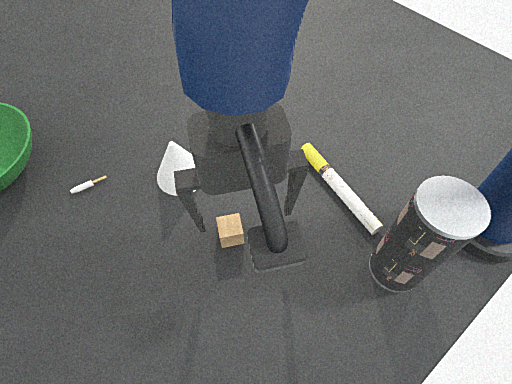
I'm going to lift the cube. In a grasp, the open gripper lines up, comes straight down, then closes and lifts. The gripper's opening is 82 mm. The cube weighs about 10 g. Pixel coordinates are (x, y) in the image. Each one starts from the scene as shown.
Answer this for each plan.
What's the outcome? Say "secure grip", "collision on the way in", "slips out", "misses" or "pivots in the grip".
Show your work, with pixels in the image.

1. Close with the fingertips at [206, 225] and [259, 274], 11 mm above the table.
Way in: clear.
The fingers overlap it by 15 mm from their tips.
They meet a corner or a slope.
That's too steep for friction to hold.
Answer: slips out

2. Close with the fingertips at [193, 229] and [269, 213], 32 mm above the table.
Way in: clear.
Between the pads: nothing. They close 6 mm short of it.
Answer: misses

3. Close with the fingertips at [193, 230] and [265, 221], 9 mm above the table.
Way in: clear.
The fingers overlap it by 16 mm from their tips.
Width at the pads: 25 mm
Once gripped, the pads press on it about 5° from head-on.
Weight: about 10 g
Center of mass: [230, 230], 8 mm horizontally from the middle of where it's gripped
The pads can hold that.
Answer: secure grip

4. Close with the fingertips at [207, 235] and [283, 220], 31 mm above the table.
Way in: clear.
Between the pads: nothing. They close 5 mm short of it.
Answer: misses

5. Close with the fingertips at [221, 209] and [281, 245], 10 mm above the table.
Way in: clear.
The fingers overlap it by 15 mm from their tips.
They meet a corner or a slope.
That's too steep for friction to hold.
Answer: slips out

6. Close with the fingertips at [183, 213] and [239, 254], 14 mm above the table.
Way in: clear.
The fingers overlap it by 11 mm from their tips.
They meet a corner or a slope.
That's too steep for friction to hold.
Answer: slips out
